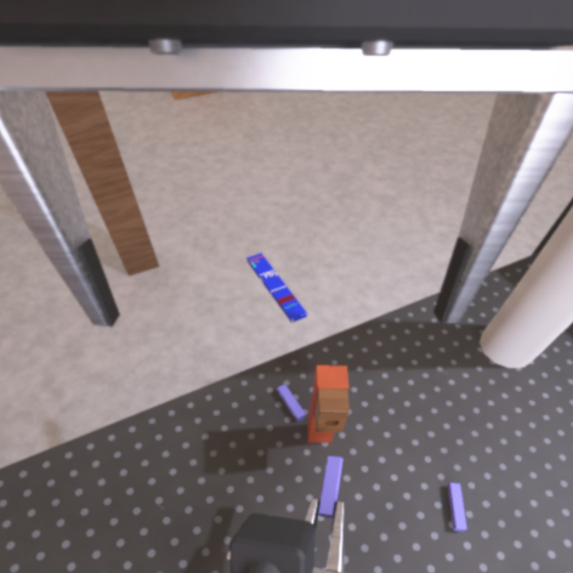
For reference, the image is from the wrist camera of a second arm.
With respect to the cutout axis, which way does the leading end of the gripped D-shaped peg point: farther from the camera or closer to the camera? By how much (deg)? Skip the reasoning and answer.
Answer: Farther, 4°

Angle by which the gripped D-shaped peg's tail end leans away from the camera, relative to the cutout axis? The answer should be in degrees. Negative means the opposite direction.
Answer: -4
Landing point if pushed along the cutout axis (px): [332, 419]
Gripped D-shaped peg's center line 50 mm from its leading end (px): [326, 515]

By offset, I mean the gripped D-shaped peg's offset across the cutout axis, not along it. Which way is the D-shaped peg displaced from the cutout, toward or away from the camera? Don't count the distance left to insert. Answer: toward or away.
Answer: toward

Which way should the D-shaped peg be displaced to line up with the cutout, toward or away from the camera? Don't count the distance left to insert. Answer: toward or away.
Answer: away
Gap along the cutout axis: 38.2 mm
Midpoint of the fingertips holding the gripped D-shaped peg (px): [328, 501]

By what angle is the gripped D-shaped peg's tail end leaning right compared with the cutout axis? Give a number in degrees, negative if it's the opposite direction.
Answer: -11

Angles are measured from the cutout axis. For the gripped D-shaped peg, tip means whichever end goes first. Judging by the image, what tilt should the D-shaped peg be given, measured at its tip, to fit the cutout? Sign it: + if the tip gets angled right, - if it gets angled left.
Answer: -11°
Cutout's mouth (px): [331, 422]

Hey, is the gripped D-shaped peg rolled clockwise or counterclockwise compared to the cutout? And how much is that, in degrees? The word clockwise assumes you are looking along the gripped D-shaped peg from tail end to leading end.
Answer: Can't tell exactly from this view: somewhere between 5° clockwise and 32° counterclockwise. I'd look again from closer, or from another side.
